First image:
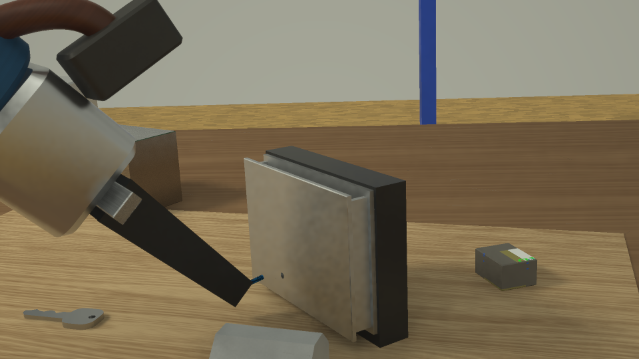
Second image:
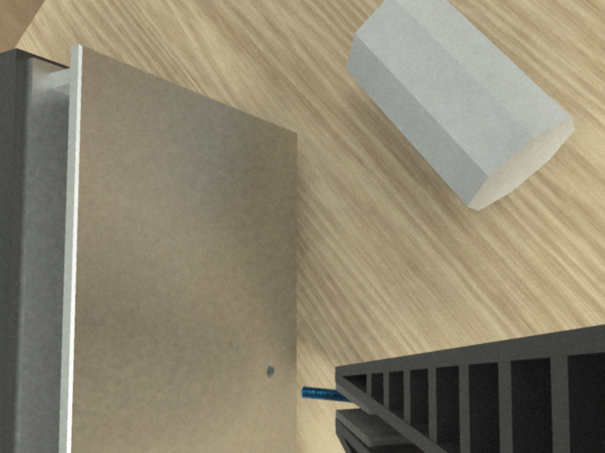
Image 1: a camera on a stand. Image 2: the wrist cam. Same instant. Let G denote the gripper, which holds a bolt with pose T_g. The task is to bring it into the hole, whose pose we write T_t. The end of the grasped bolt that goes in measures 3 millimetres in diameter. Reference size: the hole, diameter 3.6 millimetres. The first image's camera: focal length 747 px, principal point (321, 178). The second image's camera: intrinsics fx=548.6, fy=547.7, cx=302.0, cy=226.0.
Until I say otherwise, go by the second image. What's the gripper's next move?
Swing the bolt's back end 10 degrees to the near side, pivoting on its leading end. Move the bolt 4.1 mm toward the top of the picture. Then slide it straight in.
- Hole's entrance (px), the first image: (282, 275)
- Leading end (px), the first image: (262, 276)
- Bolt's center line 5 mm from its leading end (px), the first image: (255, 280)
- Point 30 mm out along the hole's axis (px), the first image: (234, 289)
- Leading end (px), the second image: (302, 391)
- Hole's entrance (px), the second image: (270, 371)
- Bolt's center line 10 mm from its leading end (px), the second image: (340, 395)
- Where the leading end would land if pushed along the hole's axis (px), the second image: (269, 387)
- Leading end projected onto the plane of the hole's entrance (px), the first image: (278, 272)
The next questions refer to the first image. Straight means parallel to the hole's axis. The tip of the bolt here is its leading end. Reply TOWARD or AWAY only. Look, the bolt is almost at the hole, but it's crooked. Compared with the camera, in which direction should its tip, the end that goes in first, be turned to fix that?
AWAY
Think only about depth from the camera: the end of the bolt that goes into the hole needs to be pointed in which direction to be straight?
Away from the camera
